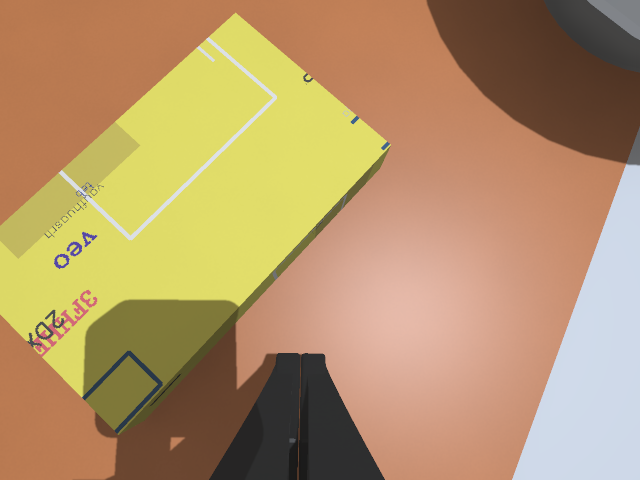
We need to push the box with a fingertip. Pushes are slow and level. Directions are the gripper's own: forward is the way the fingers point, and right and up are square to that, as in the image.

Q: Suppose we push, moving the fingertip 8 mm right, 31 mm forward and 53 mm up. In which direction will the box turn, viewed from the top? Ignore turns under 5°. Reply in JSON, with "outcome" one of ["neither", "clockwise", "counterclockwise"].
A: {"outcome": "counterclockwise"}

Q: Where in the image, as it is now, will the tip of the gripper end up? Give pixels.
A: [332, 168]

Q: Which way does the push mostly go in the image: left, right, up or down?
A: up

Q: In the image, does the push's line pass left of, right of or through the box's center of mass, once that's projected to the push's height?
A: Right of it
